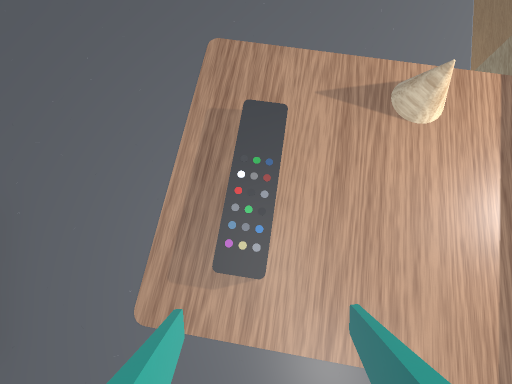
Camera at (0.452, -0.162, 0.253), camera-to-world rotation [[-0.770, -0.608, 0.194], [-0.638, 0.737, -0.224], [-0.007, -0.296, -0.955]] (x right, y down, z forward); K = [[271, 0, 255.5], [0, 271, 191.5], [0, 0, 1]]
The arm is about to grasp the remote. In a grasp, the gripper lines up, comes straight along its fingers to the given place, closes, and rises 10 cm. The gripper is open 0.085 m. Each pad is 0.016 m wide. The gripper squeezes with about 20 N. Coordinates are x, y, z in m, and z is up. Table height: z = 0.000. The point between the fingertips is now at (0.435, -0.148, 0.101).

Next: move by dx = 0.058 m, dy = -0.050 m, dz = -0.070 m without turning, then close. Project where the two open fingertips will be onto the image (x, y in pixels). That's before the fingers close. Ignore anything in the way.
(197, 211) and (298, 208)

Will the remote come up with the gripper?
No.
